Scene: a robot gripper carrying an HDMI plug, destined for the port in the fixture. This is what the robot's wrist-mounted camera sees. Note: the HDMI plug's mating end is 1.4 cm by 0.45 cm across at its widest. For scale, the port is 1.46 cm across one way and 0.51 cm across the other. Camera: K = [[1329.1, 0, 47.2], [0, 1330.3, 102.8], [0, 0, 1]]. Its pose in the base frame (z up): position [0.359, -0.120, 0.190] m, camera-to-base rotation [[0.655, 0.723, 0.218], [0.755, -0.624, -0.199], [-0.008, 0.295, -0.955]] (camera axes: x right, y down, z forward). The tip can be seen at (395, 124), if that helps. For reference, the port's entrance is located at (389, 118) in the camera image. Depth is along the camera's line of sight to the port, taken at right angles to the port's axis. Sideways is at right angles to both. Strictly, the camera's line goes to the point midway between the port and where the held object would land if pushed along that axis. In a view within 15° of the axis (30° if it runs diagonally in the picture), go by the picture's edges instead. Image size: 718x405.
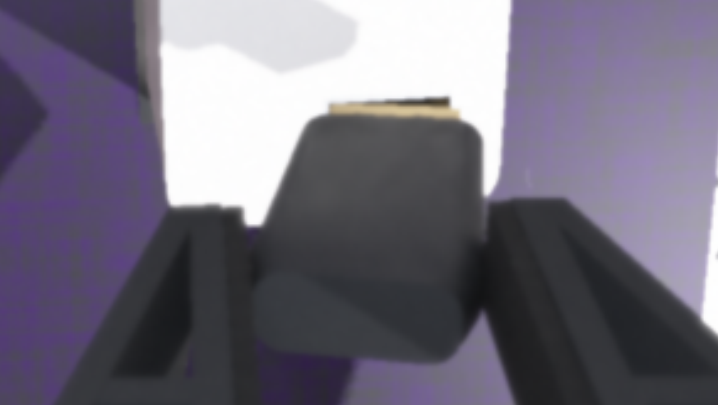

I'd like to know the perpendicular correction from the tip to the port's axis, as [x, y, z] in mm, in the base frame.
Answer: [4.0, -0.8, -0.3]

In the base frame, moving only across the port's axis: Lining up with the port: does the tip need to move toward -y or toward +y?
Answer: -y

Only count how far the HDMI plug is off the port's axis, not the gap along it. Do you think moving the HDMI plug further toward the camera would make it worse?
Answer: Yes

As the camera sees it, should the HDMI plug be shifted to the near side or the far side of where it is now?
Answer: the far side

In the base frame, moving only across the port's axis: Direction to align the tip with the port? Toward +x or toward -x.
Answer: +x

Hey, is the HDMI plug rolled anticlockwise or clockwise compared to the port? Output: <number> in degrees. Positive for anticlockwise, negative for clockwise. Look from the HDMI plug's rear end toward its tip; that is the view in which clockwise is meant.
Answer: 0

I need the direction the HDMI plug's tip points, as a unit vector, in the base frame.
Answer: [0.19, 0.23, -0.96]

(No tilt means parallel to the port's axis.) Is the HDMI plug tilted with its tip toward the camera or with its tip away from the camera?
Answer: It's tilted 14° with its tip away from the camera.

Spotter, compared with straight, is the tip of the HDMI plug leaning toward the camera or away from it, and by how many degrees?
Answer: Away from the camera, 14°

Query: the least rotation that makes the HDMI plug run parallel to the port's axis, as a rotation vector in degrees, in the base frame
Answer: [-10, 15, 2]

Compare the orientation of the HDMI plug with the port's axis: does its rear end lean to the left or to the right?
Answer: Left

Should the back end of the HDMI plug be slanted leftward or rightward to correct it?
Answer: It should be slanted rightward.

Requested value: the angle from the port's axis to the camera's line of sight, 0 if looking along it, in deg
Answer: 27°

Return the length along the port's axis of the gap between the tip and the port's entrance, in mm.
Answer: 10.0 mm

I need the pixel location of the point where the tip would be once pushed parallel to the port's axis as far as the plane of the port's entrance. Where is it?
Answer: (375, 90)
